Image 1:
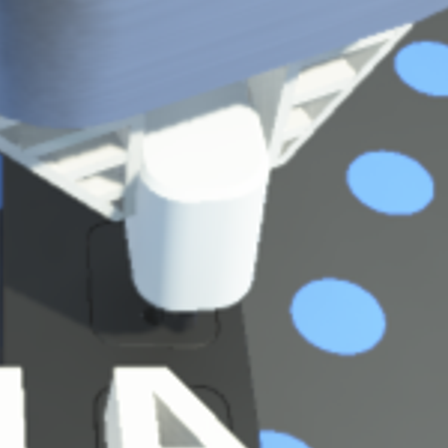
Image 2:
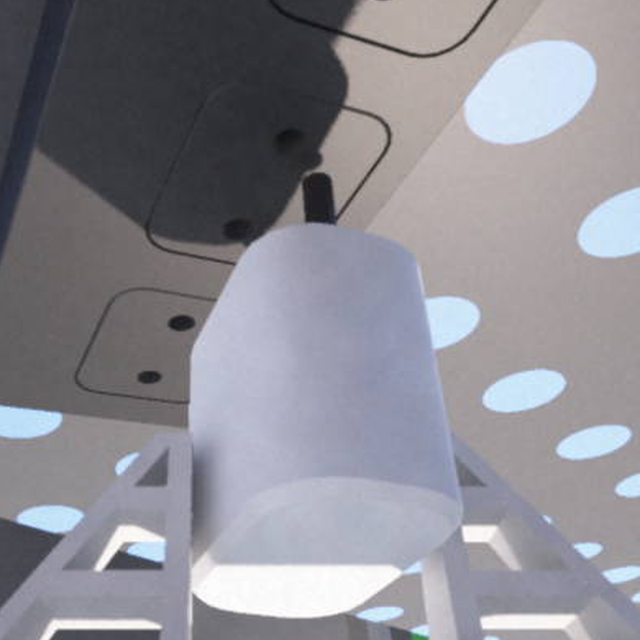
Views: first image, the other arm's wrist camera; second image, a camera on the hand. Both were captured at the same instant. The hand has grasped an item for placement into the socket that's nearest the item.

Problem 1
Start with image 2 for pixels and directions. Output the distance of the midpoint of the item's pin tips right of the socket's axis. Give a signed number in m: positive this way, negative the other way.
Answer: 0.0035

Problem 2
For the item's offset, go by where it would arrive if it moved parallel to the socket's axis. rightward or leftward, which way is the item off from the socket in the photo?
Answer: rightward

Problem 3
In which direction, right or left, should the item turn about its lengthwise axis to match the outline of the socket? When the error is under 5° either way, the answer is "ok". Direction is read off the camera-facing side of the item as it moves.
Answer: ok

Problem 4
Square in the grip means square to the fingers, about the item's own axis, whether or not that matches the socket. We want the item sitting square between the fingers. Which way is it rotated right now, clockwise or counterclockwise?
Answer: Right now it's rotated clockwise, by 19°.

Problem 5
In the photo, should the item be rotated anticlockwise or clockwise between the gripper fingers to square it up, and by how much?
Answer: It should be rotated 19° anticlockwise between the fingers.

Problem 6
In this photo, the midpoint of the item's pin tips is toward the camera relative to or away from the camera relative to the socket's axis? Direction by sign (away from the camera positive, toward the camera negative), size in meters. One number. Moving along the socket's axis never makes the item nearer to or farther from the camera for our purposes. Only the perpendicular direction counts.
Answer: 0.0063

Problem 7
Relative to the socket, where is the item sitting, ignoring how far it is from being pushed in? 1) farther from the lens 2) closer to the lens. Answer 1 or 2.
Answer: 1

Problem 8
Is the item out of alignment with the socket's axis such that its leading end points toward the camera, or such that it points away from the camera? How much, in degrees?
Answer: away, 3°
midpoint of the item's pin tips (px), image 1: x=181, y=288
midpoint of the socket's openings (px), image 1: x=150, y=281
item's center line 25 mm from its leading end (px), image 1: x=186, y=217
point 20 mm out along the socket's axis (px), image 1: x=161, y=226
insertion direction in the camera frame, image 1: [0.01, 0.63, 0.78]
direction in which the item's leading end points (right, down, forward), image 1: [0.10, 0.63, 0.77]
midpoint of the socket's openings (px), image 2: x=262, y=188
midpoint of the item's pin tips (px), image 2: x=291, y=224
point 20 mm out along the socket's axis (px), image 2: x=278, y=295
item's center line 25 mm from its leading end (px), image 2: x=300, y=358
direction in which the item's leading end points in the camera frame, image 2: [0.00, -0.81, 0.58]
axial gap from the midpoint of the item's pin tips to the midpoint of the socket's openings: 0.0024 m
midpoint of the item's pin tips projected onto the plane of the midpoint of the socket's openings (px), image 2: x=289, y=212
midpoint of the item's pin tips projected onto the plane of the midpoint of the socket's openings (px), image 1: x=179, y=295
